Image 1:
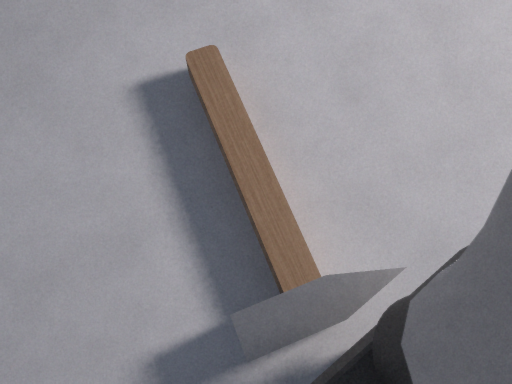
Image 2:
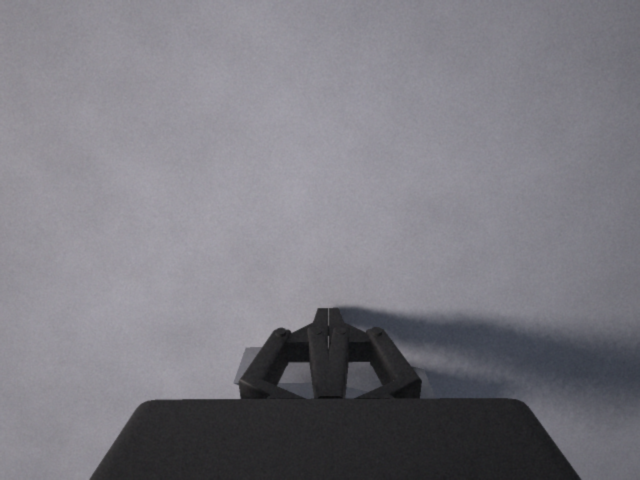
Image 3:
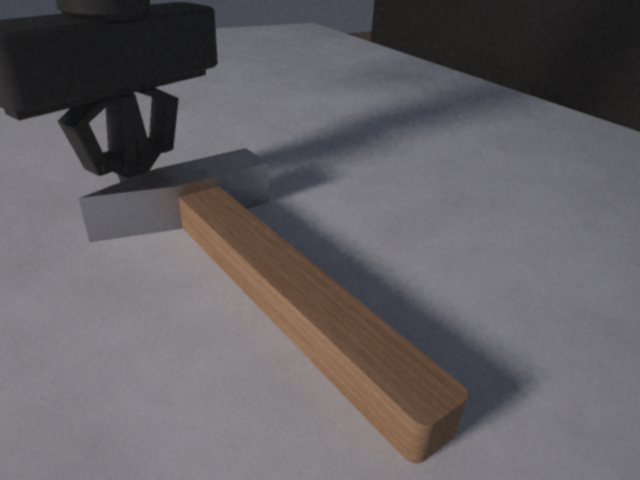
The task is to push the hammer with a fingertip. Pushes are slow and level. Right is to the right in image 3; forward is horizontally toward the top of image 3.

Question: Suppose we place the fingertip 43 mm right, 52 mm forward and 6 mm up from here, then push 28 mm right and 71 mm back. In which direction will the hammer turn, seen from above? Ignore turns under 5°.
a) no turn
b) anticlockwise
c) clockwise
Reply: c
